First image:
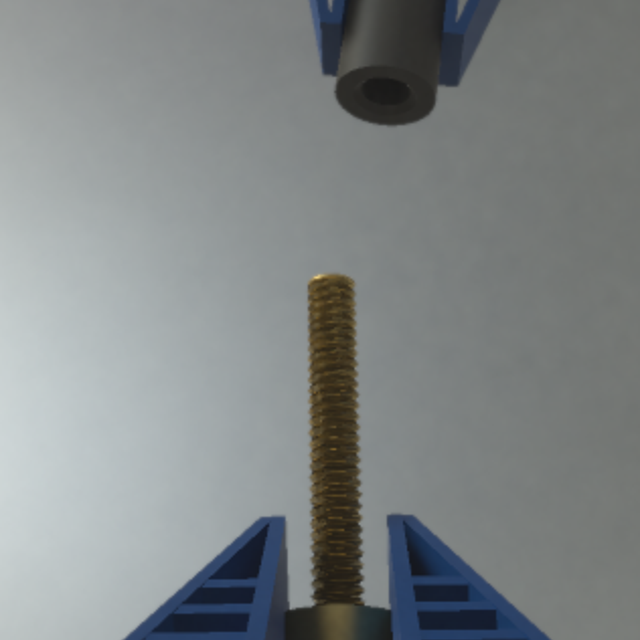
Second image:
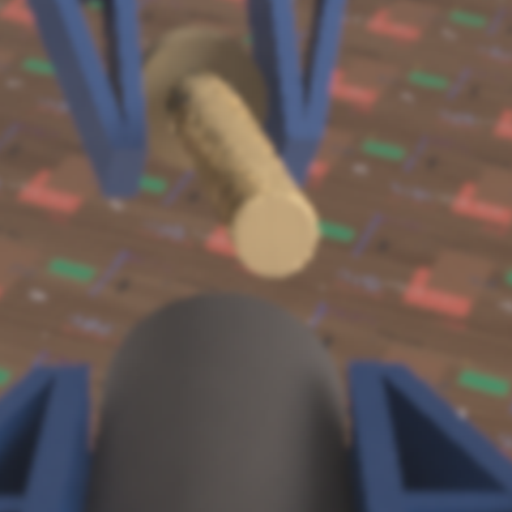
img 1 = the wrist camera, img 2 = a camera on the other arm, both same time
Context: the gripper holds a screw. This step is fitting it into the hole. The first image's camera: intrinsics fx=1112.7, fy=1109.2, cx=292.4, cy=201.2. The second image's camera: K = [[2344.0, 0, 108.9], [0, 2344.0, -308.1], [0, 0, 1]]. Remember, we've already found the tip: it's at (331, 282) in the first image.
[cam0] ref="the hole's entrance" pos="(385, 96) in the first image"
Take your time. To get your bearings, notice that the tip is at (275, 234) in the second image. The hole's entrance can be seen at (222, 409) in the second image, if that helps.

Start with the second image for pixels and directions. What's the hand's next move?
Tilt the screw's tail end 9 degrees right and 3 degrees toward the camera, pivoting on its tip. Shift the screw 3.5 mm left. Then guide it straight in.
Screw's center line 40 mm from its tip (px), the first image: (338, 630)
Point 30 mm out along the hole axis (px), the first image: (357, 297)
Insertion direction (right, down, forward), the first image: [0.15, -0.86, 0.49]
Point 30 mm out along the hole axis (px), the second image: (224, 227)
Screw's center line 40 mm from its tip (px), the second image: (197, 98)
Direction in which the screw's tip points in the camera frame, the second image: [0.10, 0.06, -0.99]
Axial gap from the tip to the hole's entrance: 28.4 mm
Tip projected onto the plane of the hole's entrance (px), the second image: (284, 408)
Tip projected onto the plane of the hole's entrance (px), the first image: (359, 94)
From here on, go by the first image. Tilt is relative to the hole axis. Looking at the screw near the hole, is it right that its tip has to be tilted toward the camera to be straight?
No
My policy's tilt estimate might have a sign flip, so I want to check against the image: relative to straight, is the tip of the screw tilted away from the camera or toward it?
The tip is tilted toward the camera.
